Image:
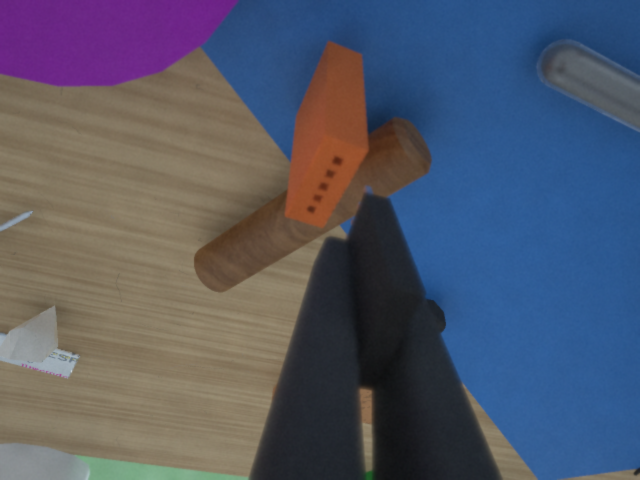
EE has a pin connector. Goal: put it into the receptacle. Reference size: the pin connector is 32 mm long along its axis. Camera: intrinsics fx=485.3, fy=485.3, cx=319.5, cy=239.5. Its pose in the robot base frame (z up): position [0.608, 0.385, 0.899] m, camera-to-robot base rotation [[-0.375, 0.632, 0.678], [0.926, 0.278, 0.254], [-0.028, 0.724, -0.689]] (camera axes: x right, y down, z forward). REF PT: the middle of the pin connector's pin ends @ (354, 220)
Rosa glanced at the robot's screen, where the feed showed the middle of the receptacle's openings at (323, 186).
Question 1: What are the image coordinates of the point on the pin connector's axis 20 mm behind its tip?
(369, 286)

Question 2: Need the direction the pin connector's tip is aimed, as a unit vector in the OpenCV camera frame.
[-0.06, -0.54, 0.84]

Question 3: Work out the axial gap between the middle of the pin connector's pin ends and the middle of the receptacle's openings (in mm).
10.7

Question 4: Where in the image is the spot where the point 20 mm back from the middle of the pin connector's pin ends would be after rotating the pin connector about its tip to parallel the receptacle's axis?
(356, 307)

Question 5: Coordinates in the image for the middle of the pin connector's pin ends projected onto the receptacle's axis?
(322, 223)

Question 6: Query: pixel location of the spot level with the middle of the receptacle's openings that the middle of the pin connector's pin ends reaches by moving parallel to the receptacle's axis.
(353, 184)

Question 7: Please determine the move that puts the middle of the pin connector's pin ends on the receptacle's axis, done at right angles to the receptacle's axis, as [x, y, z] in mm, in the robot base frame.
[3.1, -5.2, 0.0]

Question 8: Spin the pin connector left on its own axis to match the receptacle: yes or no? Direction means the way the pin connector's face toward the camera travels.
no

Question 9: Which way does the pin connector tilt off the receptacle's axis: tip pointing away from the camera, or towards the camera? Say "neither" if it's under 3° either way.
away

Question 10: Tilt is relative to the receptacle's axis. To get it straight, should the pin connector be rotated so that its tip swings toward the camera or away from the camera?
Toward the camera

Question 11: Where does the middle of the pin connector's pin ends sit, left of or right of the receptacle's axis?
right

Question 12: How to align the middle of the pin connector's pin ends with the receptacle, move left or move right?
left

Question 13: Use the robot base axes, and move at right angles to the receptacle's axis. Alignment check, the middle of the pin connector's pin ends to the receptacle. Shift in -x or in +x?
+x

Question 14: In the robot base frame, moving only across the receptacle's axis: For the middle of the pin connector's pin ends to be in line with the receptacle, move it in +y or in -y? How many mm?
5.2 mm -y
